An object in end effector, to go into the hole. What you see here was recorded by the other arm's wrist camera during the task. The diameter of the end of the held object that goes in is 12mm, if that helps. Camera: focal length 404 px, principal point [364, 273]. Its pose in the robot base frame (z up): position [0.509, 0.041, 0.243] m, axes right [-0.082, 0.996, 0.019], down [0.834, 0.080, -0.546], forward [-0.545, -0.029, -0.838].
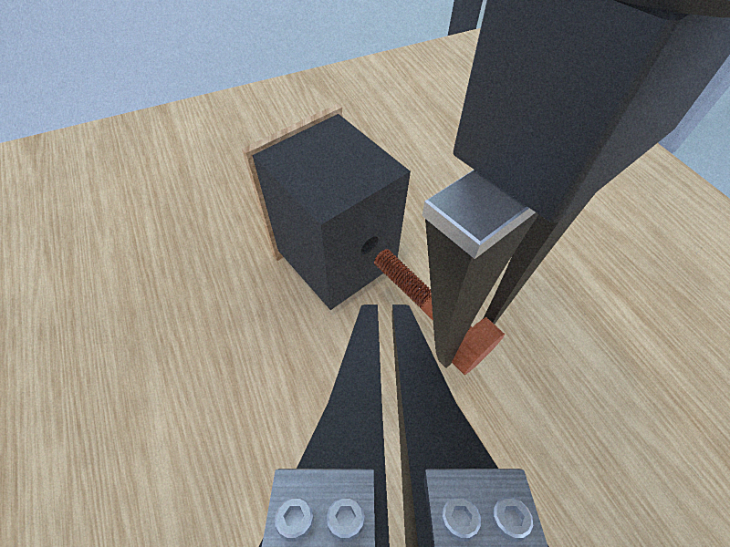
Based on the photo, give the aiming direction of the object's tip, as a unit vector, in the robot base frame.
[-0.71, -0.71, 0.00]
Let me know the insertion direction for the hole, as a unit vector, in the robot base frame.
[-0.71, -0.70, 0.00]
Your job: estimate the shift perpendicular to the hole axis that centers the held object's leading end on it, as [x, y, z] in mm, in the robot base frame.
[0.0, 0.0, 0.0]
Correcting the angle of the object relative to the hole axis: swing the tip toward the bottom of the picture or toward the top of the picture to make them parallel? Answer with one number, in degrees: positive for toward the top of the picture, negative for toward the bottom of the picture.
0.5
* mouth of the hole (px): [369, 245]
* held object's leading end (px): [381, 256]
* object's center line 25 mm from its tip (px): [411, 285]
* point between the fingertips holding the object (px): [464, 345]
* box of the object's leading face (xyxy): [373, 248, 388, 264]
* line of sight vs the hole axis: 63.5°
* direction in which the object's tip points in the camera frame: [-0.65, -0.65, 0.41]
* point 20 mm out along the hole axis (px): [392, 267]
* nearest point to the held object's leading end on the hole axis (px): [381, 256]
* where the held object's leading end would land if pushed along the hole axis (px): [369, 245]
